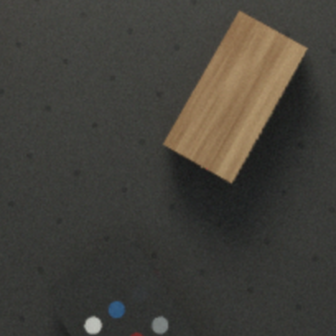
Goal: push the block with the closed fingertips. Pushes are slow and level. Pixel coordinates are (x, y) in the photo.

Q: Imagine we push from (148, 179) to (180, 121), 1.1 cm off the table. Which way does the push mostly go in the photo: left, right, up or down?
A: up

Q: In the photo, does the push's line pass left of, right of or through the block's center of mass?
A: Left of it

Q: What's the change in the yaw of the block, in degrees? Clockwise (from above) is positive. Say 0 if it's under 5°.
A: 19
